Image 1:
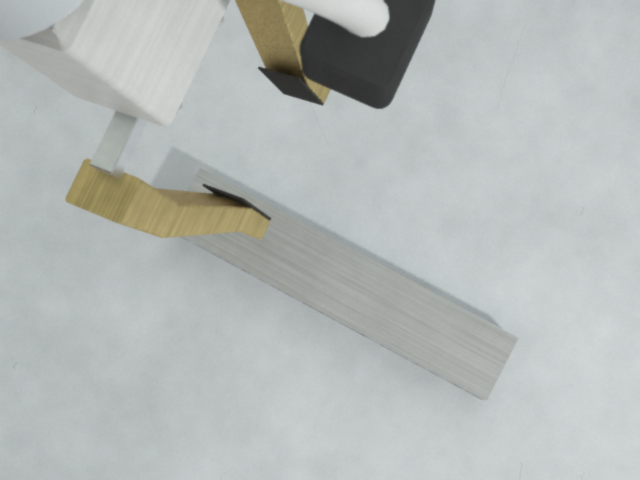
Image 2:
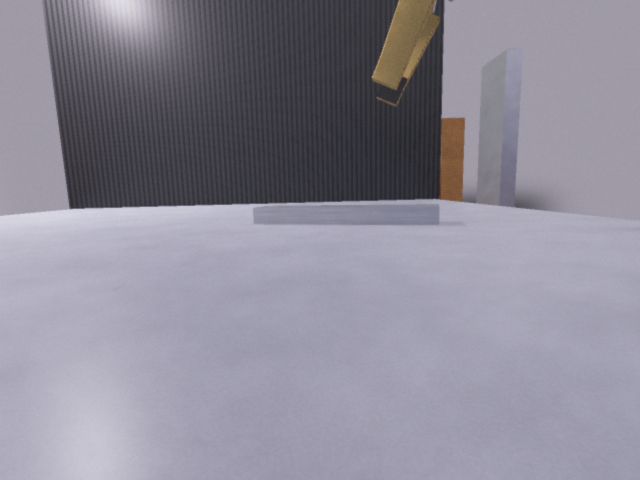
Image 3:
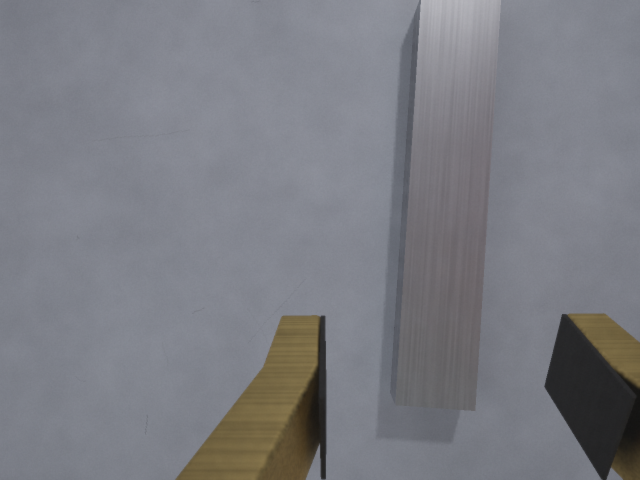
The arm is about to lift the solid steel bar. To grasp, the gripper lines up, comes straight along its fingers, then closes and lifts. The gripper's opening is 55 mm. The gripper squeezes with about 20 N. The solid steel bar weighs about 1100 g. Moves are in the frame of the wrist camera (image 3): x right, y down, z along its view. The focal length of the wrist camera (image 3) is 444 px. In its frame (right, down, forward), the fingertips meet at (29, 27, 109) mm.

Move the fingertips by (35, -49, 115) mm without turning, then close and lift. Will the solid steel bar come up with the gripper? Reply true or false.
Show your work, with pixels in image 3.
Open fingertips: (391, 197) and (501, 196)
Their height above the table: 9 mm
Way in: clear.
The fingers overlap it by 15 mm from their tips.
Width at the pads: 39 mm
Once gripped, the pads press on it head-on.
Weight: about 1100 g
Center of mass: (443, 203)
The pads can hold that.
Answer: true
